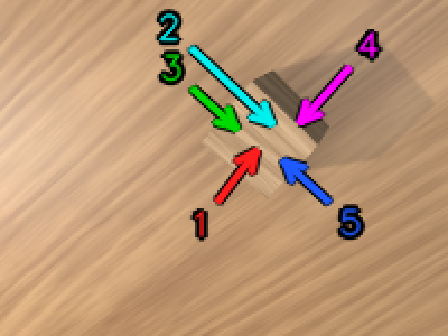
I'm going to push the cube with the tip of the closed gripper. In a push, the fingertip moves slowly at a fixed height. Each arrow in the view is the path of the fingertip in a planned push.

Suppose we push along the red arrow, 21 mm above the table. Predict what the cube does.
It slides along with almost no turn.

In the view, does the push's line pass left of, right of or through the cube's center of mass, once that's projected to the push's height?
Through it

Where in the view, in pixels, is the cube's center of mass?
(270, 133)

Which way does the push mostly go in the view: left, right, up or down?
up

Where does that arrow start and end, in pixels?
From (218, 200) to (255, 151)
